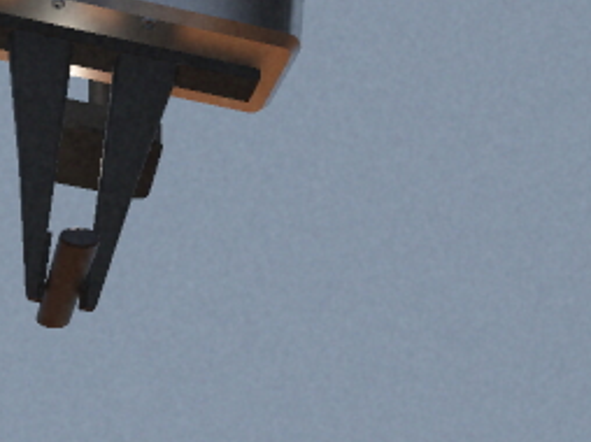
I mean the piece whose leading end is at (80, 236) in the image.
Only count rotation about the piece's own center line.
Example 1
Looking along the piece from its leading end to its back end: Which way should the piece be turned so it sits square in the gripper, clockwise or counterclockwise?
clockwise
